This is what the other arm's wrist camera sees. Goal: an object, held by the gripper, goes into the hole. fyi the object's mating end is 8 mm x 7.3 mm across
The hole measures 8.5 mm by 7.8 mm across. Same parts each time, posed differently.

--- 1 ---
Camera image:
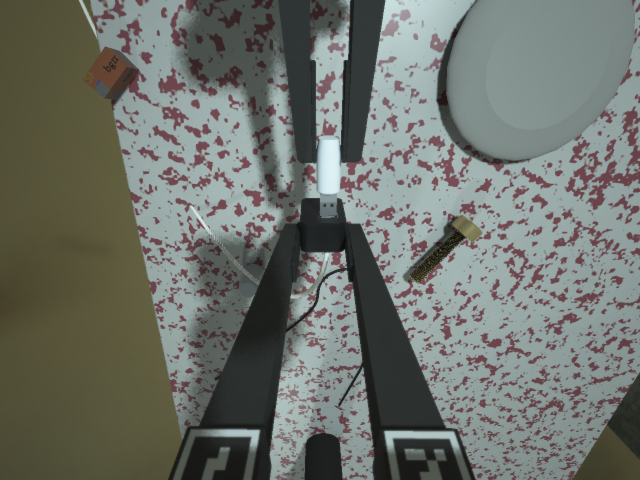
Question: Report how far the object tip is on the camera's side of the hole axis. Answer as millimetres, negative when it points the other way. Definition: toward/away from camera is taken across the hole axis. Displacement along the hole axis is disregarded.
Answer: 0
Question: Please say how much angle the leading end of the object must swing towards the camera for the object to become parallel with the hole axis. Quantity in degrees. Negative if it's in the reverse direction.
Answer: 0
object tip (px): [327, 212]
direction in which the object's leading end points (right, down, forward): [0.00, 0.86, 0.51]

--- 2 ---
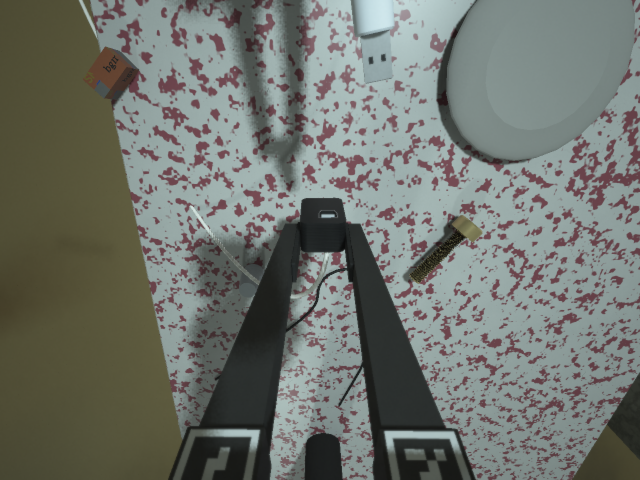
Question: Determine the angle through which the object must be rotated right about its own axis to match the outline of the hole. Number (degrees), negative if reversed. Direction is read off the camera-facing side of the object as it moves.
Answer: 6
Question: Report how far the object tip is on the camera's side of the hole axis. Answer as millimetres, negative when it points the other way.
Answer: 29
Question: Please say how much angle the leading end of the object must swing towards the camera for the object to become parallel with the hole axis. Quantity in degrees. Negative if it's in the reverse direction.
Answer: 2
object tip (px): [377, 80]
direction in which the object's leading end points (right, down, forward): [0.19, 0.83, 0.53]

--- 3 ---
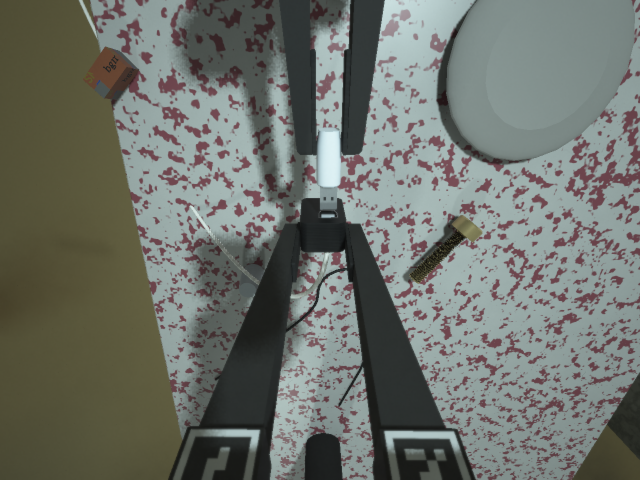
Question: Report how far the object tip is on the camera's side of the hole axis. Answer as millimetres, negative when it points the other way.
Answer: 0
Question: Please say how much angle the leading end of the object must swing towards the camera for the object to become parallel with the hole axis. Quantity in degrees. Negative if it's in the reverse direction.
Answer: 0
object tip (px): [328, 206]
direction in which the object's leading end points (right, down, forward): [0.00, 0.86, 0.51]

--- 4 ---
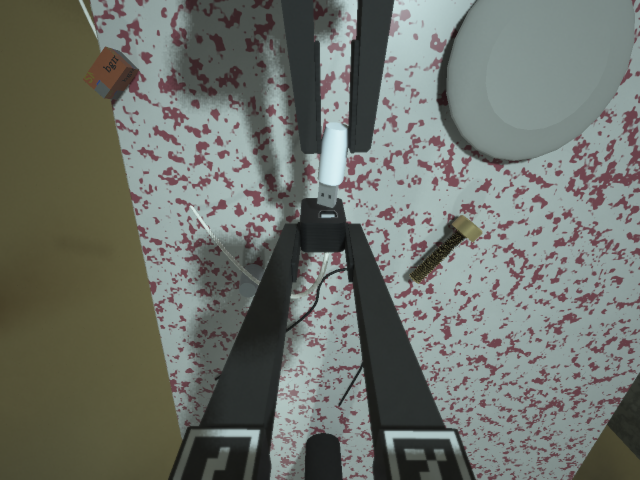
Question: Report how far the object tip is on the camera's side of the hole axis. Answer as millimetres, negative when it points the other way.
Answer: 2
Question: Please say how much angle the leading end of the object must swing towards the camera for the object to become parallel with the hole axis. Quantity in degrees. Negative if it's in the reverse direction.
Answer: 7
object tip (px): [327, 202]
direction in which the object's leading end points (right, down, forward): [-0.09, 0.78, 0.62]

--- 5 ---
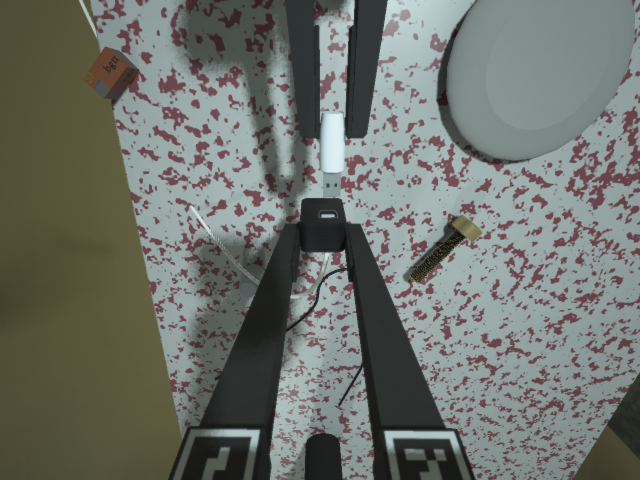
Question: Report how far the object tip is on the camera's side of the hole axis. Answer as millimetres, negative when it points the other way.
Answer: 1
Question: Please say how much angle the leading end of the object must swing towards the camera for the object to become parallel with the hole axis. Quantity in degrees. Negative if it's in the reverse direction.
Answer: 0
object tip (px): [331, 194]
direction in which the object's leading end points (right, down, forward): [0.00, 0.86, 0.51]

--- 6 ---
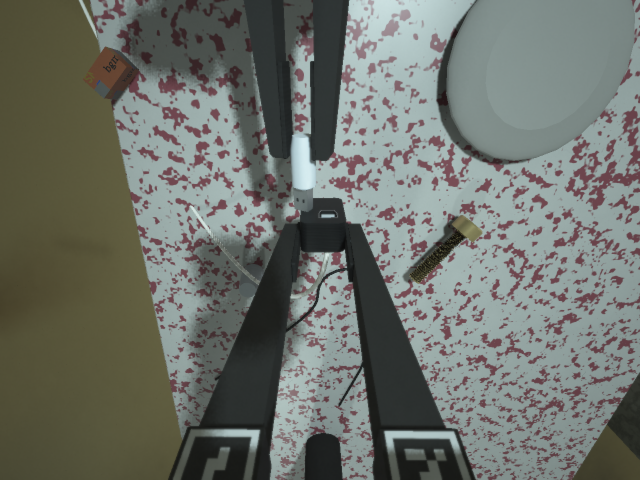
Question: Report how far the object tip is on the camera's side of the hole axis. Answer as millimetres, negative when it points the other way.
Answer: -6
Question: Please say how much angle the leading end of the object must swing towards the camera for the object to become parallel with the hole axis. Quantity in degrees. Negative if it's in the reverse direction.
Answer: 0
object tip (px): [304, 208]
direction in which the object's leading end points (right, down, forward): [0.00, 0.86, 0.51]
